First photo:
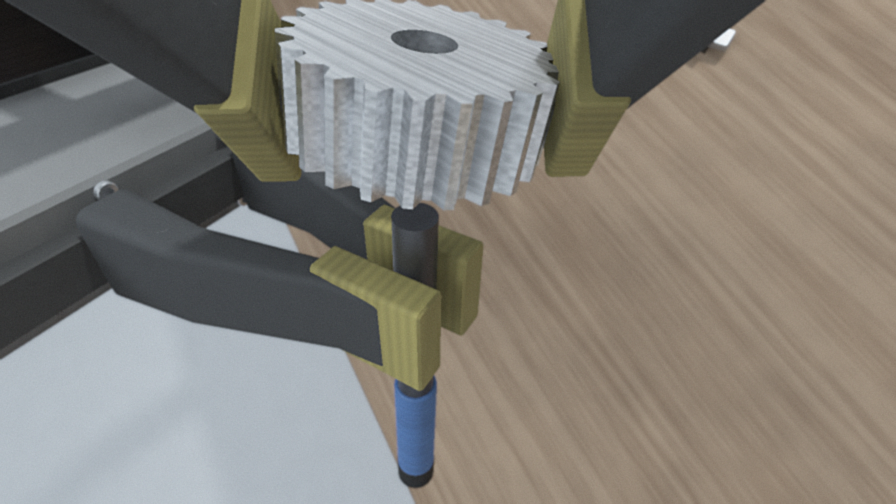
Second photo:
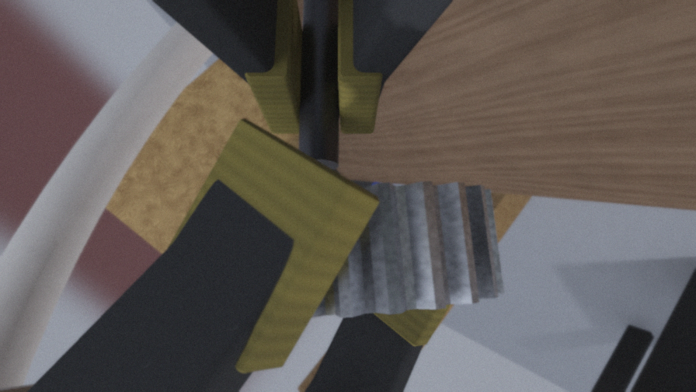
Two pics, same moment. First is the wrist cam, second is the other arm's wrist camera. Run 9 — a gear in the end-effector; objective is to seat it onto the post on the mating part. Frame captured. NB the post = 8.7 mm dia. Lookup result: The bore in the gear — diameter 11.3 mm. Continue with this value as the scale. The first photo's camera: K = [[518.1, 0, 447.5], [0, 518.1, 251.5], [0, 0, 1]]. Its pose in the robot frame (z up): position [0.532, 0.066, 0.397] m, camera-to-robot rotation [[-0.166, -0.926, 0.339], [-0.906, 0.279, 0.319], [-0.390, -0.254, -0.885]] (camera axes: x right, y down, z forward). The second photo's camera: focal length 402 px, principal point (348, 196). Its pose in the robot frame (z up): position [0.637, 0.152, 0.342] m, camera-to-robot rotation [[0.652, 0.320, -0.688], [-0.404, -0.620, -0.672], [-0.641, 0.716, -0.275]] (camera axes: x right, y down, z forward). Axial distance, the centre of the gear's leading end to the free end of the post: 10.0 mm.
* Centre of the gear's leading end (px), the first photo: (414, 136)
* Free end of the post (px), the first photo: (415, 216)
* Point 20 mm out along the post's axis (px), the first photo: (414, 115)
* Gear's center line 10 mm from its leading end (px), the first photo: (420, 84)
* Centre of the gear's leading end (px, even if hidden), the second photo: (363, 205)
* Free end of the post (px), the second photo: (318, 165)
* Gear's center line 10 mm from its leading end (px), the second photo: (367, 257)
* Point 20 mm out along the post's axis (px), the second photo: (316, 259)
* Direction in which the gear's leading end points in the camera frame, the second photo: [-0.08, -0.99, 0.15]
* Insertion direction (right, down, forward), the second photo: [0.01, -0.98, 0.22]
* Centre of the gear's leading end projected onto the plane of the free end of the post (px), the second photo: (363, 156)
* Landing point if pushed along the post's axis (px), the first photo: (414, 181)
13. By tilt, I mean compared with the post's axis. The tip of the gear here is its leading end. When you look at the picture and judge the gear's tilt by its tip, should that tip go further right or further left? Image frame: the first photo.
The tip should go further right.
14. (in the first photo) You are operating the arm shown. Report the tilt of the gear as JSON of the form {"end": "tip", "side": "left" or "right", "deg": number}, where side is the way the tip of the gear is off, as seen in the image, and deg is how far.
{"end": "tip", "side": "left", "deg": 5.8}
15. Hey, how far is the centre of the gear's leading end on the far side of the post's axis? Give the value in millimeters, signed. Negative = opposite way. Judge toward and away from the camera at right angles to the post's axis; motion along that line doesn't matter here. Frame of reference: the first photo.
11.3
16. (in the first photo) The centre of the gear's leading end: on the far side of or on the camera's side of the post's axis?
Far side
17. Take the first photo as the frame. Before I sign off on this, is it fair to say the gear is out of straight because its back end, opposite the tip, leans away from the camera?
Yes
